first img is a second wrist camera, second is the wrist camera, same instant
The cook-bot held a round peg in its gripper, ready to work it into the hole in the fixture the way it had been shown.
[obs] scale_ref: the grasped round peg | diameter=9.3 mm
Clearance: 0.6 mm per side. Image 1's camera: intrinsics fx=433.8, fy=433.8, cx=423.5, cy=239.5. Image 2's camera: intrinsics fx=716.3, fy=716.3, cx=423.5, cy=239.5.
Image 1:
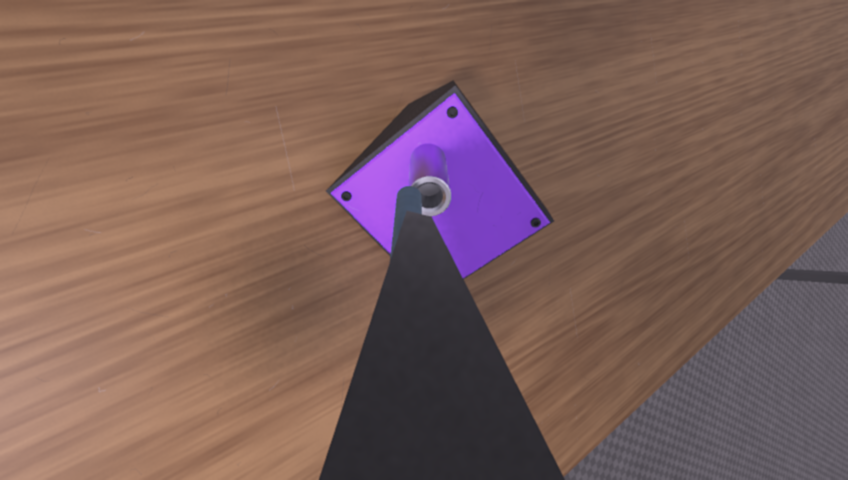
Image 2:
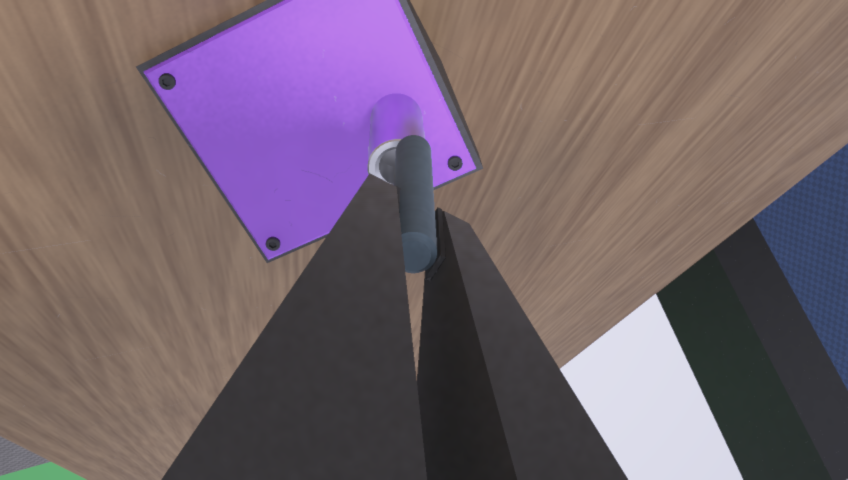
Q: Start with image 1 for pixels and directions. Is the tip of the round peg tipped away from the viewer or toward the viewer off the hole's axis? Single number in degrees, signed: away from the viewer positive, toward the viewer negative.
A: -1.8
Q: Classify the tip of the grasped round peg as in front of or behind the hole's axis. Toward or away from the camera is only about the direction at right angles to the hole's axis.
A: in front
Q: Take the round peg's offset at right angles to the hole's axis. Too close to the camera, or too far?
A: Too close.
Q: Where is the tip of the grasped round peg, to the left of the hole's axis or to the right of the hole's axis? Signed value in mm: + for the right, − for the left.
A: -7.6
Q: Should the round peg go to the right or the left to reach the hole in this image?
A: The right
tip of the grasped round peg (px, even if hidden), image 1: (409, 195)
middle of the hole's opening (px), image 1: (429, 197)
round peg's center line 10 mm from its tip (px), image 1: (408, 208)
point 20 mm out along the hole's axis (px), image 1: (430, 221)
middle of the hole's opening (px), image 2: (398, 168)
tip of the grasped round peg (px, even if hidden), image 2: (413, 150)
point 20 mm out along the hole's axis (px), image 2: (399, 199)
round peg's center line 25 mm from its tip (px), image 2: (413, 189)
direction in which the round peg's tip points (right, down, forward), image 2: [-0.01, -0.47, 0.88]
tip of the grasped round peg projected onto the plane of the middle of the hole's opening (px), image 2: (413, 144)
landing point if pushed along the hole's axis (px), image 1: (409, 191)
